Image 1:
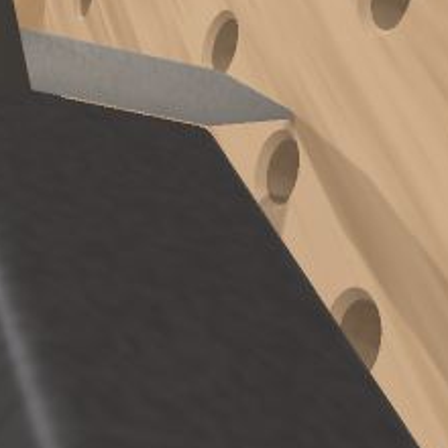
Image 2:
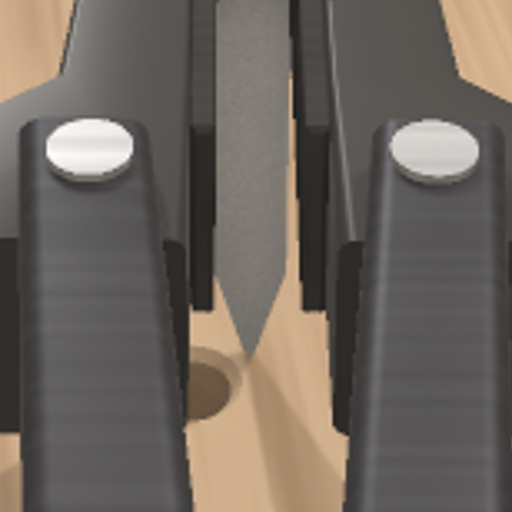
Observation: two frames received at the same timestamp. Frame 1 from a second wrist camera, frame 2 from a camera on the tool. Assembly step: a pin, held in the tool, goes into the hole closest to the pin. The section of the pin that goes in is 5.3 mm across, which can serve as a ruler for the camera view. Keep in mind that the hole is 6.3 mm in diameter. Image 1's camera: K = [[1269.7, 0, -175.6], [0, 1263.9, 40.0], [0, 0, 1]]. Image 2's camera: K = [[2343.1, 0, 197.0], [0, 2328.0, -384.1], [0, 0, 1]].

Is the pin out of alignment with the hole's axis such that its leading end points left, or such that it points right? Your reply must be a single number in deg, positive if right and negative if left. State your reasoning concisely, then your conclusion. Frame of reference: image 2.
Leading end at (249, 351)
30 mm back along its center line: (252, 19)
If it were straight, that would be at (244, 14)
The difference has a component of 7.8 px right
At about 14.43 px/mm, that's 7.8 / 14.43 = 0.5 mm
Its back end leans asin(0.5 / 30) = 1° that way, so its leading end points left
Answer: -1
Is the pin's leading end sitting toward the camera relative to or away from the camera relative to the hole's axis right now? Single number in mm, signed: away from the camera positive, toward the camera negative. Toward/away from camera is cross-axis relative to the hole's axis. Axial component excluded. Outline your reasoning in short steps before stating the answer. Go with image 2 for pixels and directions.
Image 2: leading end at (249, 351), hole at (188, 382)
Image 1: leading end at (290, 114), hole at (276, 170)
Let g be the gap along the axis, d the offset away from image 2's camera, and s the offset to the right in image 2
s ≈ 4.6 mm
In image 2 it looks 2.1 mm out along the axis: 0.74 g + 0.67 d - 0.01 s = 2.1
In image 1 it looks -5.4 mm across the axis (down is positive): -0.67 d - 0.74 s = -5.4
Solving: g = 0.2 mm, d = 3.0 mm
Answer: 3.0
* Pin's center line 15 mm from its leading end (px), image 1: (144, 83)
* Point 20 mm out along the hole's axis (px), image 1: (78, 129)
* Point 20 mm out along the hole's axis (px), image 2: (181, 161)
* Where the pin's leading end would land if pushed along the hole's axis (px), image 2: (249, 353)
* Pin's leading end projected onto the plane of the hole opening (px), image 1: (291, 115)
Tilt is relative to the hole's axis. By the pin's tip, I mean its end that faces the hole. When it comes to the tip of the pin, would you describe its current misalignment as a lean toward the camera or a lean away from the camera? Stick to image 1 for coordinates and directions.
Away
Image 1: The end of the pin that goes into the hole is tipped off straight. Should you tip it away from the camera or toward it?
toward
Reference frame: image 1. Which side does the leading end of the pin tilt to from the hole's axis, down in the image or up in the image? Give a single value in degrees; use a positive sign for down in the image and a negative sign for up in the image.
0
